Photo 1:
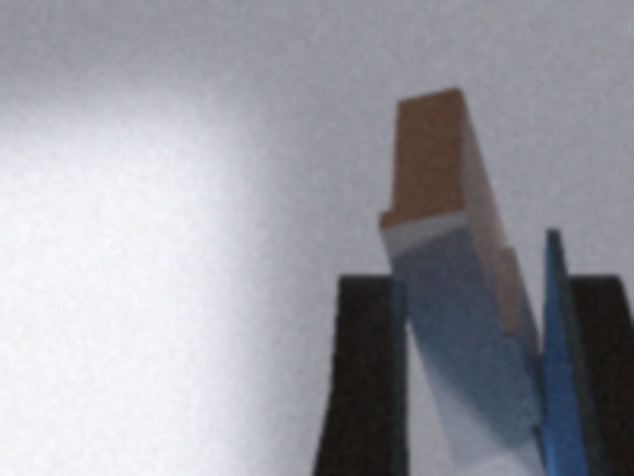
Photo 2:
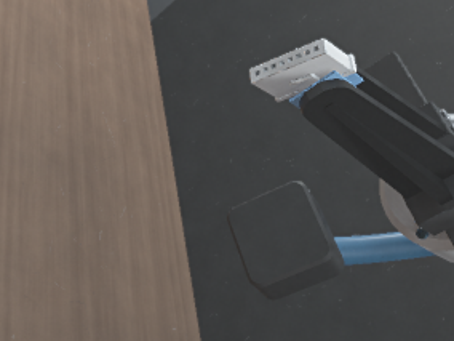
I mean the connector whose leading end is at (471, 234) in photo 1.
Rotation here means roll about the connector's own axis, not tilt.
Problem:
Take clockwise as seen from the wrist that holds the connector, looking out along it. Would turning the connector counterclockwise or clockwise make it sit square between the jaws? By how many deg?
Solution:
16 degrees clockwise
